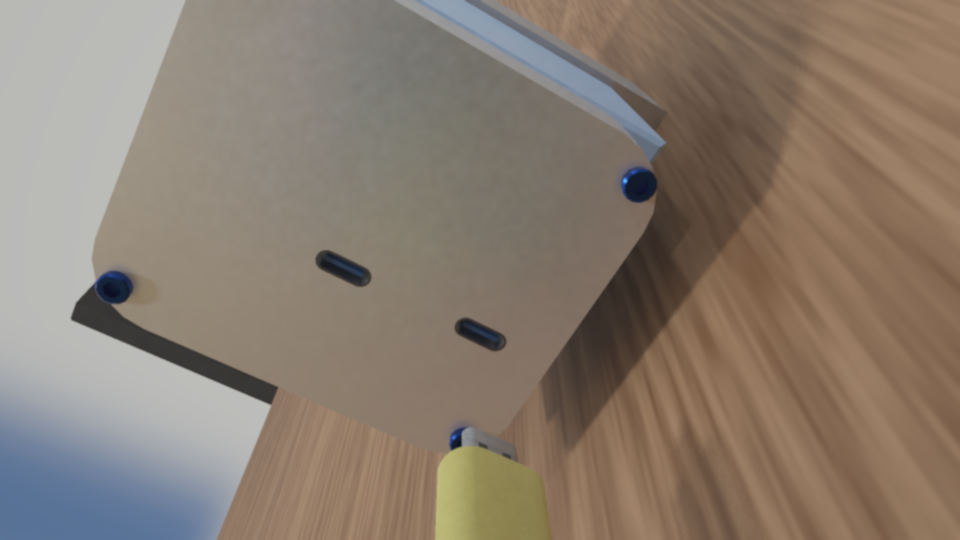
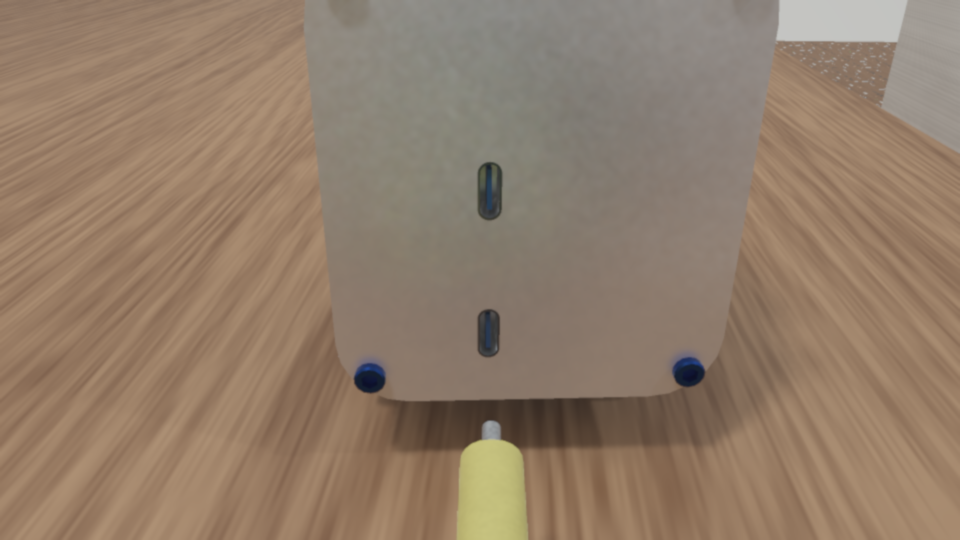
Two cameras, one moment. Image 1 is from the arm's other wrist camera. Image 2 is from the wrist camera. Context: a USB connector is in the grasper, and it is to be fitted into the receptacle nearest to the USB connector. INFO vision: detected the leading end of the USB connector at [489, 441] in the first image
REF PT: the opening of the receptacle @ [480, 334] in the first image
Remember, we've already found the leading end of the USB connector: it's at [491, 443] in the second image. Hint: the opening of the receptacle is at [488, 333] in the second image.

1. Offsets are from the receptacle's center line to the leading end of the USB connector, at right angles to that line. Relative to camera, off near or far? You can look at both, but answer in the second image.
Far
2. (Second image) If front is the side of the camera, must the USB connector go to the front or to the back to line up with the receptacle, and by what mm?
To the front, 0.9 mm.
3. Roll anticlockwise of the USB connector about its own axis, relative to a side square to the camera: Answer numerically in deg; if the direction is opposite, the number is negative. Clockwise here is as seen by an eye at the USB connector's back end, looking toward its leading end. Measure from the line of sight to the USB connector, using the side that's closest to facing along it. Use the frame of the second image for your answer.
-1
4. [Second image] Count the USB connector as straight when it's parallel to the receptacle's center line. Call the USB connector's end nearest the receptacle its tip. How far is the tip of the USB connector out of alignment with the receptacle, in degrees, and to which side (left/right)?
3 degrees, right
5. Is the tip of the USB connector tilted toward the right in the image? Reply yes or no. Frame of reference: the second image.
yes
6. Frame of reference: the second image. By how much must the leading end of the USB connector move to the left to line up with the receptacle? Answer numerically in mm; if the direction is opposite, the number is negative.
-1.1
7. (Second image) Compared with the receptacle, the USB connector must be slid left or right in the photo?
Right
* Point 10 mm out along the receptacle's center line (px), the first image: [482, 365]
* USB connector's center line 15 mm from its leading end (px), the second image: [491, 527]
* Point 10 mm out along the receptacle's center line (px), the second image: [491, 366]
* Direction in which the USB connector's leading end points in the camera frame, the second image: [0.01, -0.47, 0.88]
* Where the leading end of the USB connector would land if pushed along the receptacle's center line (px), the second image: [482, 338]
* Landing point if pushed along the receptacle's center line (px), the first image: [483, 341]
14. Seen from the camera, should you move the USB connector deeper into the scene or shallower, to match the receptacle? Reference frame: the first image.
Shallower
